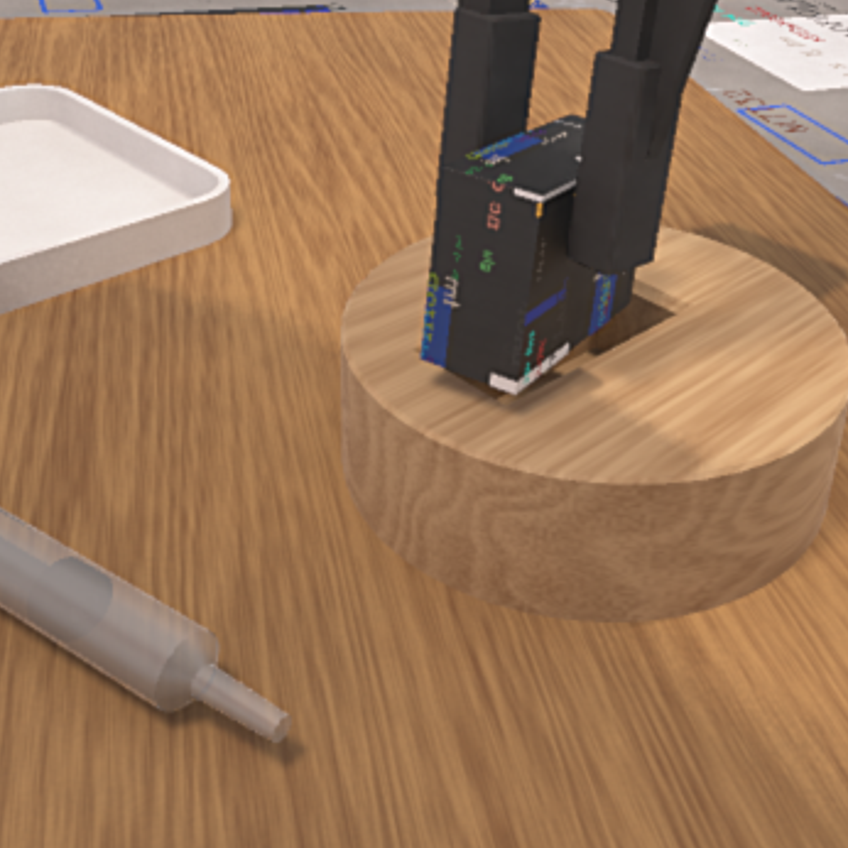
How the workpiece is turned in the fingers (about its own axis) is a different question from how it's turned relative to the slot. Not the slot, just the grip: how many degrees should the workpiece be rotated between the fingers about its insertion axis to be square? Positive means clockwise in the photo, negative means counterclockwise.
15°
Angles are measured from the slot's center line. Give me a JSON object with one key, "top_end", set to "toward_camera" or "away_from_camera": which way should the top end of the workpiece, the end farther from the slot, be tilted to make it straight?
{"top_end": "toward_camera"}
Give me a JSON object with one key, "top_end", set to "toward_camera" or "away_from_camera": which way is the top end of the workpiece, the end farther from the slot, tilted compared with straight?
{"top_end": "away_from_camera"}
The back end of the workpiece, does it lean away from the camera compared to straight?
Yes
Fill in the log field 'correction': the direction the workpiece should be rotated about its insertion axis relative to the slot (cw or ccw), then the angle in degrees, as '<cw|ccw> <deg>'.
cw 15
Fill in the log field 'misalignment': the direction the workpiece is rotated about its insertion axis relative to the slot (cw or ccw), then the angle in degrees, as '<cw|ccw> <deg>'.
ccw 15
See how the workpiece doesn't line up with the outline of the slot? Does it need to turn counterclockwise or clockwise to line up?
clockwise
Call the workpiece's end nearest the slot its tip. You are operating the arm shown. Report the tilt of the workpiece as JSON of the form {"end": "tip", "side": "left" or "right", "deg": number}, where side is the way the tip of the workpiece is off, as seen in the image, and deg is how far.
{"end": "tip", "side": "left", "deg": 3}
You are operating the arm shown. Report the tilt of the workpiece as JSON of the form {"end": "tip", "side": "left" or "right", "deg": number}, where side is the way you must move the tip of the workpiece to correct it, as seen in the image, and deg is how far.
{"end": "tip", "side": "right", "deg": 3}
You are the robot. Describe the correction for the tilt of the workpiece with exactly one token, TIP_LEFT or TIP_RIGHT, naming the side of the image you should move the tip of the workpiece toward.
TIP_RIGHT
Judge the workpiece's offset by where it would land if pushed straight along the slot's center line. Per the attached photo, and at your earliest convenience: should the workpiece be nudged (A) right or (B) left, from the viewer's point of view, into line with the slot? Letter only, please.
A
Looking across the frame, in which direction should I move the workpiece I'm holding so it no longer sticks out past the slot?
To the right.
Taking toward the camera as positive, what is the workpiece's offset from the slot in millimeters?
6.5 mm
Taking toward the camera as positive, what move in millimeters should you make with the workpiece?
-6.5 mm
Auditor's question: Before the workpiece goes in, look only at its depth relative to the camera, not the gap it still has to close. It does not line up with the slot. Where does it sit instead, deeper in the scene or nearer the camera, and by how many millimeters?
Nearer the camera, 6.5 mm
